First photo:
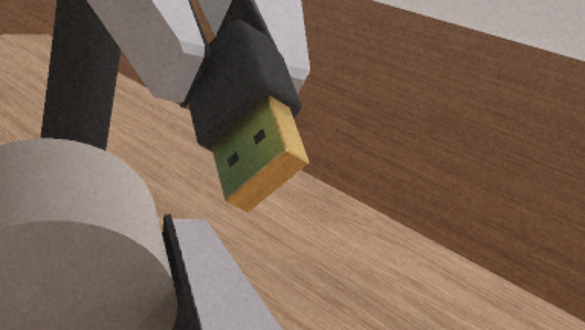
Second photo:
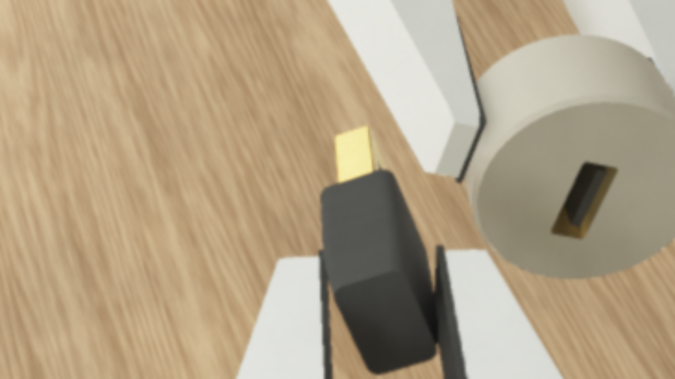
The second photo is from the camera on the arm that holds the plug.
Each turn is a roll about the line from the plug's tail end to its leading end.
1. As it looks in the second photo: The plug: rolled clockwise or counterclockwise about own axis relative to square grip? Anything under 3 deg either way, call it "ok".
Counterclockwise
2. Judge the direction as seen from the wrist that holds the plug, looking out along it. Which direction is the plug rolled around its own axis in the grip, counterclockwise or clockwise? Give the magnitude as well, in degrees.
Counterclockwise, 19 deg
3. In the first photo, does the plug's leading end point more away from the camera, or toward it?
Toward
